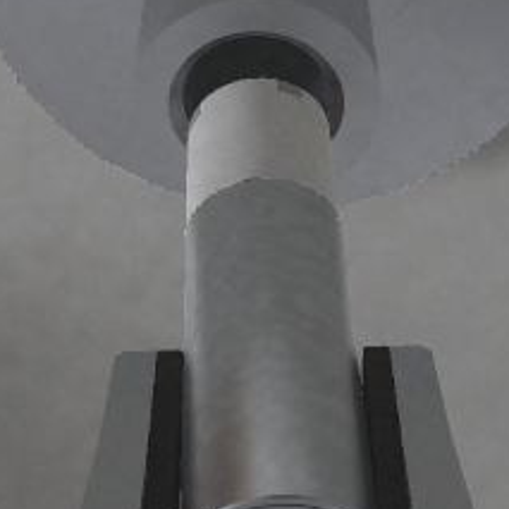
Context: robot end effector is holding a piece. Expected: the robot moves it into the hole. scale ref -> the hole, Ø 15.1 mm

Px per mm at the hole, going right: 9.8
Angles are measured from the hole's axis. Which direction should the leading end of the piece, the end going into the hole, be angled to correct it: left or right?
right
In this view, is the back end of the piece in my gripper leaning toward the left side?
No
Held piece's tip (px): (258,133)
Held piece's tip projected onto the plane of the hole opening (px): (258,120)
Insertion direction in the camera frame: [-0.01, -0.55, 0.83]
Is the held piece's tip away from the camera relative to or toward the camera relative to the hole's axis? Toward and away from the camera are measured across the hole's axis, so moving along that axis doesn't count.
Away
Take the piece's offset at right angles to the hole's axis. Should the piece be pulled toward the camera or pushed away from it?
pulled
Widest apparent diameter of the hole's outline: 148 px
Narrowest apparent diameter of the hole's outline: 121 px
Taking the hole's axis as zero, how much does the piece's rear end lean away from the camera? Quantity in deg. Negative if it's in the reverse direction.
1
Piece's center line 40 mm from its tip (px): (275,450)
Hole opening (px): (256,106)
